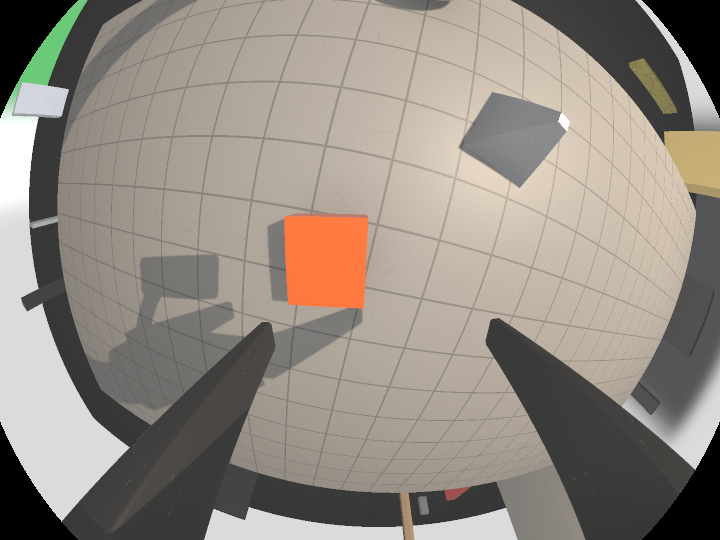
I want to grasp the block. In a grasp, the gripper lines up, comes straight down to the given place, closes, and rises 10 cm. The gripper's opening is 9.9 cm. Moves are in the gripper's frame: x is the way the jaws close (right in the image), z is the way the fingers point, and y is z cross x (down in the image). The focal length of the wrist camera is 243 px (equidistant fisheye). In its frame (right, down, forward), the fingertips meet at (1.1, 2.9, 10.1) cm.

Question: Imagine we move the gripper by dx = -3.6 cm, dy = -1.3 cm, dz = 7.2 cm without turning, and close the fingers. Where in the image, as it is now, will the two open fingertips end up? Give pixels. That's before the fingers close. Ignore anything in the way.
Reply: (257, 264) and (394, 263)

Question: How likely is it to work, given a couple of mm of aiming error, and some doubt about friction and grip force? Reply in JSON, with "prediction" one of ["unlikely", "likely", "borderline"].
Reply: {"prediction": "likely"}

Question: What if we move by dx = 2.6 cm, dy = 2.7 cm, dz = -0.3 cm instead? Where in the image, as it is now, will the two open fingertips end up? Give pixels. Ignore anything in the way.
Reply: (333, 386) and (517, 370)

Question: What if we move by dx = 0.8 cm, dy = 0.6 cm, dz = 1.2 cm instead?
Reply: (298, 332) and (489, 327)

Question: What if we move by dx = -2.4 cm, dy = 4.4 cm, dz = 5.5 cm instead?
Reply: (275, 344) and (410, 346)

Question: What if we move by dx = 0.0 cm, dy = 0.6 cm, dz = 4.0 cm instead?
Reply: (296, 308) and (457, 307)
